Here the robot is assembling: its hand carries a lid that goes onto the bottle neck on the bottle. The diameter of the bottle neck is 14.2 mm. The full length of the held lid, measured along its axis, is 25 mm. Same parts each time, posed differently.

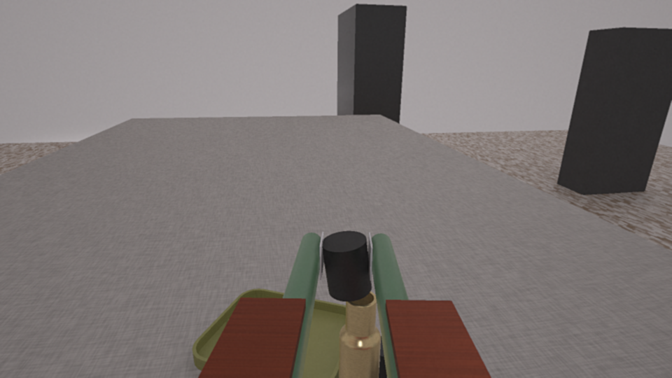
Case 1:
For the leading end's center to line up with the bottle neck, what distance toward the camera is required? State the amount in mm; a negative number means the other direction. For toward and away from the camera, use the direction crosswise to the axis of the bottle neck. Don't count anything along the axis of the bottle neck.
0

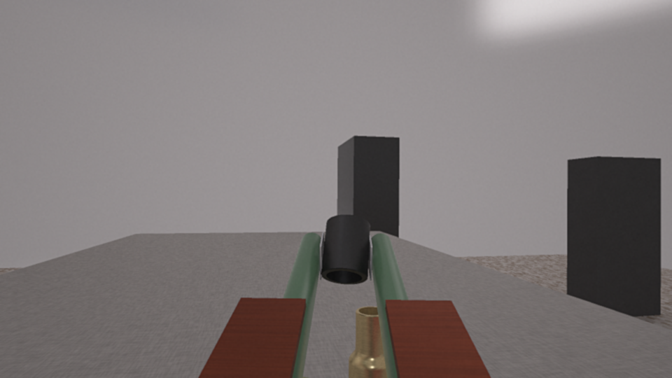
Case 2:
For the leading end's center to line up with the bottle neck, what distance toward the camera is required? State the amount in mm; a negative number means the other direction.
-6
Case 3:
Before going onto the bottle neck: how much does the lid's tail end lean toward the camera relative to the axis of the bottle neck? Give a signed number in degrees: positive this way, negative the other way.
-32

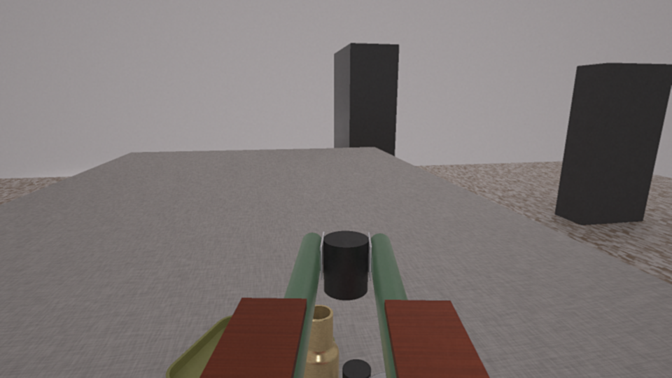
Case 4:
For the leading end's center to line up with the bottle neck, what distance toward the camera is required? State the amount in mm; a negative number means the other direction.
-5
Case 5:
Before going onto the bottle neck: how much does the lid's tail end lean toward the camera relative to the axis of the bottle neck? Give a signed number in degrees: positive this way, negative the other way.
0

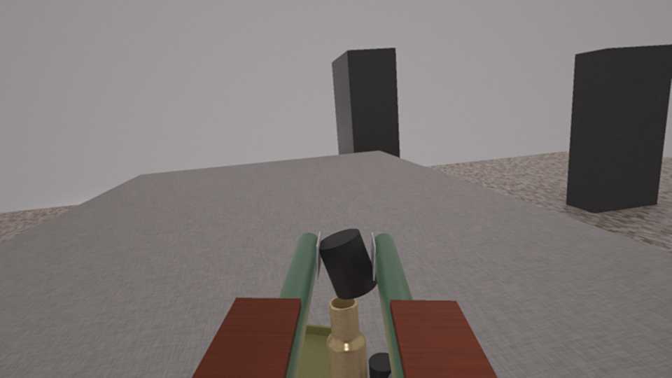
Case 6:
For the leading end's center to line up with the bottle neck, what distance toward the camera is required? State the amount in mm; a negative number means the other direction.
-12
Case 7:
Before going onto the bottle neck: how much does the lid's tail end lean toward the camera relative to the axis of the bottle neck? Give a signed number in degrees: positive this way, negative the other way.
-2

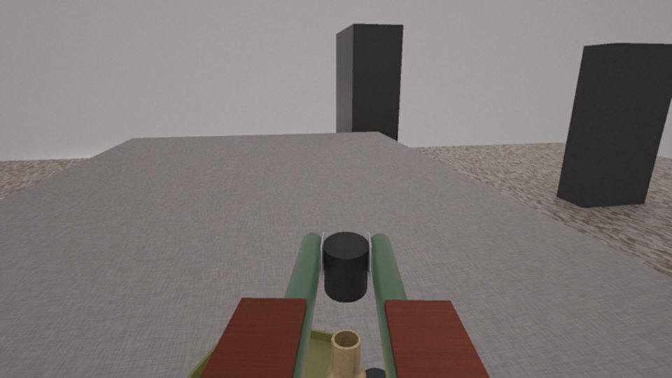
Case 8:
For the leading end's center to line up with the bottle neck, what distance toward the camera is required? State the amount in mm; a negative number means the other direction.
3
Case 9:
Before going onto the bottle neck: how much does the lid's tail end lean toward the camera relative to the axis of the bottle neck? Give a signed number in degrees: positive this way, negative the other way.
11

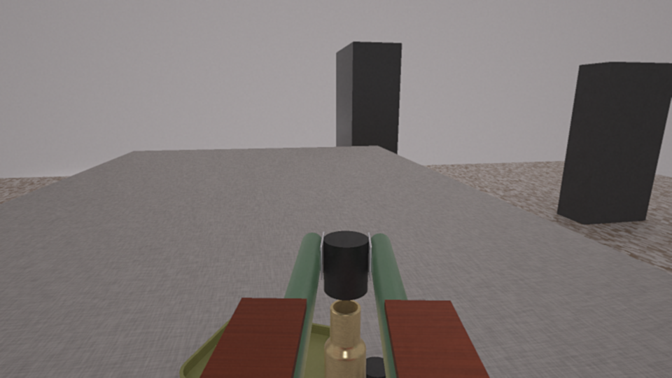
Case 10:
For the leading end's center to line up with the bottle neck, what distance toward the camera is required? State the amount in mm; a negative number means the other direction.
0
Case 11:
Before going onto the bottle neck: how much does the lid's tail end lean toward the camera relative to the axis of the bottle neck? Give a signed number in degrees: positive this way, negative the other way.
0
